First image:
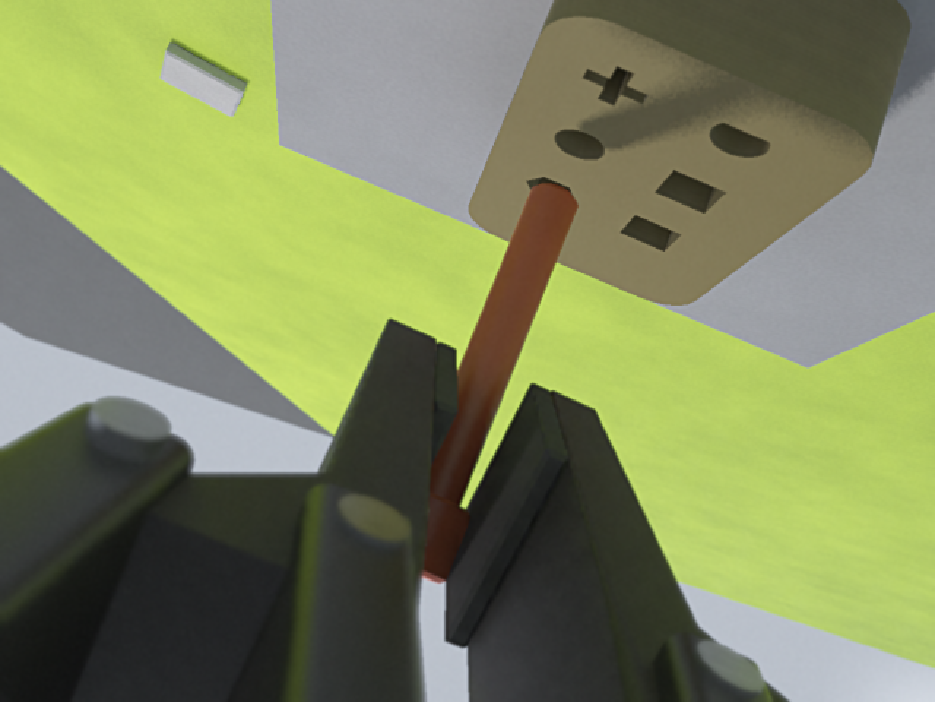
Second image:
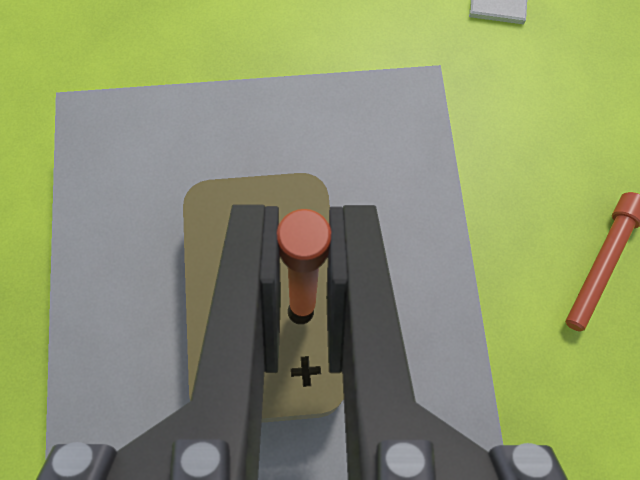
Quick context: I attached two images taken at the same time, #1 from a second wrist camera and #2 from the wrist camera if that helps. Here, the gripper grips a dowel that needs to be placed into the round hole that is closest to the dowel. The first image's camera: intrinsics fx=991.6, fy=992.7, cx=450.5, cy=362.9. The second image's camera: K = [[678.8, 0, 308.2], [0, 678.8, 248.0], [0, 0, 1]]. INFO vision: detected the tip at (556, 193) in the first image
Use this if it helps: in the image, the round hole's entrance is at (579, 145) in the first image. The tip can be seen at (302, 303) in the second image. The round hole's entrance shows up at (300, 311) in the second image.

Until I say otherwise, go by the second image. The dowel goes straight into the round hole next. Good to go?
Yes. It's lined up and straight, so guide it straight in.
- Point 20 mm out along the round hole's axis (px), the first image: (525, 285)
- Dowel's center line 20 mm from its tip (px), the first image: (498, 338)
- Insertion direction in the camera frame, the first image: [0.36, -0.90, 0.26]
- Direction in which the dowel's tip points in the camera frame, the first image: [0.37, -0.90, 0.23]
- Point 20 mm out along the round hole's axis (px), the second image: (300, 292)
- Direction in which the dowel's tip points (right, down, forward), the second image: [-0.01, 0.33, 0.95]
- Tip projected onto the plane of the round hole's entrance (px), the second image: (302, 310)
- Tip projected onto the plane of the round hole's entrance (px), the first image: (575, 144)
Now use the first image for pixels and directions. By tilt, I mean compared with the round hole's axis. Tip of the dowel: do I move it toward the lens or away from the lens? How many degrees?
Away from the lens, 2°
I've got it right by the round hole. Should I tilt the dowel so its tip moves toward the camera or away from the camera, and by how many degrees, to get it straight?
Tip away from the camera, 2°
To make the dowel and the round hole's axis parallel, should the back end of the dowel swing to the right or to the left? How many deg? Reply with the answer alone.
1° right
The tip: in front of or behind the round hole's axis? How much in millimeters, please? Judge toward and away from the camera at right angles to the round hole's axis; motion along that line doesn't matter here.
0 mm
